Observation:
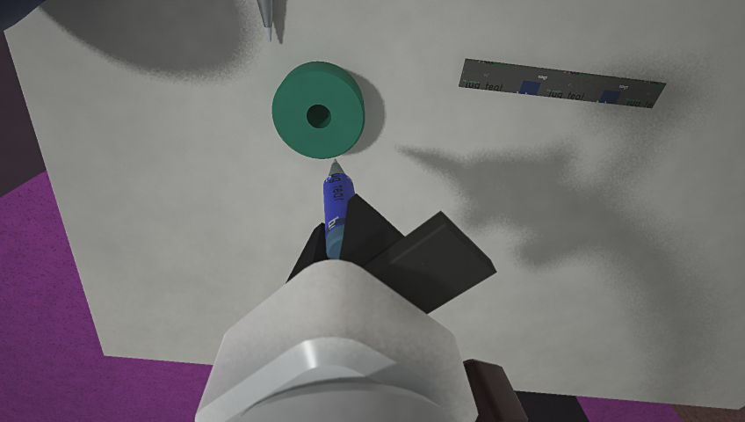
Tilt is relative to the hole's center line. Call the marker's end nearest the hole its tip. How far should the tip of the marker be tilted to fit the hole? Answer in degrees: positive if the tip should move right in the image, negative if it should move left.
+5°

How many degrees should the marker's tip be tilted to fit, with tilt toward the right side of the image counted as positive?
5°

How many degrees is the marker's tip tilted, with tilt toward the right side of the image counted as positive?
-5°

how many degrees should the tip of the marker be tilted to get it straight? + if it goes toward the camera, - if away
+2°

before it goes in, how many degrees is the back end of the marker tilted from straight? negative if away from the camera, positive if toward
+2°

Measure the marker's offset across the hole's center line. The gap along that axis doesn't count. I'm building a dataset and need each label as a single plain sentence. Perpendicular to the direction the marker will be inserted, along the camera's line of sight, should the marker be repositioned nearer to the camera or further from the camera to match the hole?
It should be repositioned nearer to the camera.

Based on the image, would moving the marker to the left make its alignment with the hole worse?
No

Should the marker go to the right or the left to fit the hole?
It should go to the left.
